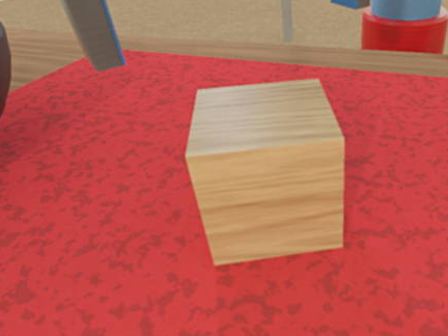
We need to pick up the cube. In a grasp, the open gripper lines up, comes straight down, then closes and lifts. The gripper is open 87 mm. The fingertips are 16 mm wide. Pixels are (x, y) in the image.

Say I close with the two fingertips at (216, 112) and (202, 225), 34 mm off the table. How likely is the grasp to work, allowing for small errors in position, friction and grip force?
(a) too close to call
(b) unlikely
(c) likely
c
